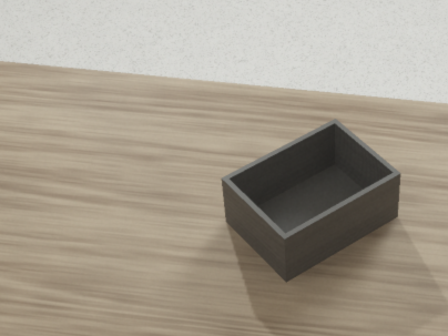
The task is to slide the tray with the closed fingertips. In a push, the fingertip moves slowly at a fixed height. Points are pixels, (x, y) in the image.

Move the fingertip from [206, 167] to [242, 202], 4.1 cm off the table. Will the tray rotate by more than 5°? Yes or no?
Yes
